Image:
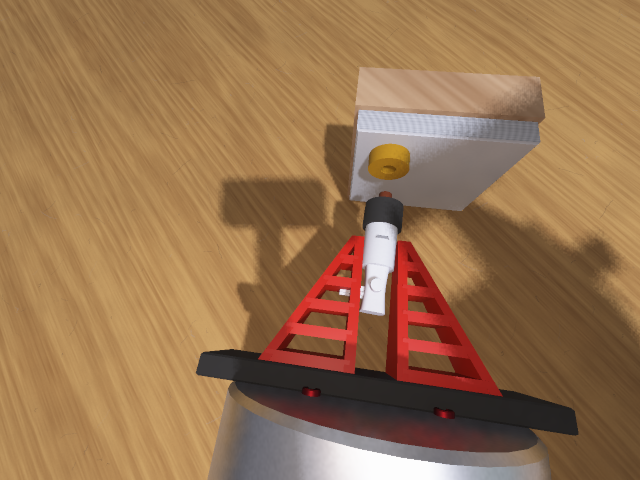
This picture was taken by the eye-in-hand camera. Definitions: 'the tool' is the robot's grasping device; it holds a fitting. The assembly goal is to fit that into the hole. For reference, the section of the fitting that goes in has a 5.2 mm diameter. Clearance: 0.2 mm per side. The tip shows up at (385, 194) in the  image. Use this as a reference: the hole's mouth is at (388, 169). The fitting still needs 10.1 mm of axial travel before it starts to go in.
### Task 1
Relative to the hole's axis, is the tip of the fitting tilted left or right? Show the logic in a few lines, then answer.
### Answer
Tip at (385, 194)
30 mm back along its center line: (377, 266)
If it were straight, that would be at (380, 268)
The difference has a component of 3.5 px left
At about 2.84 px/mm, that's 3.5 / 2.84 = 1.2 mm
Its tail end leans asin(1.2 / 30) = 2° that way, so its tip points right
Final answer: right
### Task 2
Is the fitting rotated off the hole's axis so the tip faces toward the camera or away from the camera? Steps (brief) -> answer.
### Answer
If it were straight, the fitting would be seen about 63° from end-on
It's seen about 58° from end-on
Its tail end leans 63 - 58 = 5° toward the camera, so its tip points away from the camera
Final answer: away
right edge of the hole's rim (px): (395, 169)
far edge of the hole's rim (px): (388, 173)
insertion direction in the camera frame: [0.13, -0.95, 0.29]
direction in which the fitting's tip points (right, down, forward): [0.19, -0.91, 0.36]
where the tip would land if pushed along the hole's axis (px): (387, 172)
